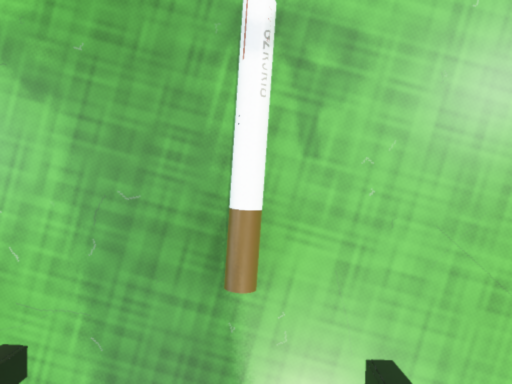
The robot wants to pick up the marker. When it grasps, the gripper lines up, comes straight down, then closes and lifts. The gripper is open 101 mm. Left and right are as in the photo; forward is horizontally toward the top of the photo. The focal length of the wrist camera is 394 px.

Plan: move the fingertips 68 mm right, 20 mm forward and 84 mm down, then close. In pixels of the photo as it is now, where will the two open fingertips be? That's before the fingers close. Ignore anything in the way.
[259, 246] and [460, 253]

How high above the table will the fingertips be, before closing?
3 mm

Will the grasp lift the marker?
No
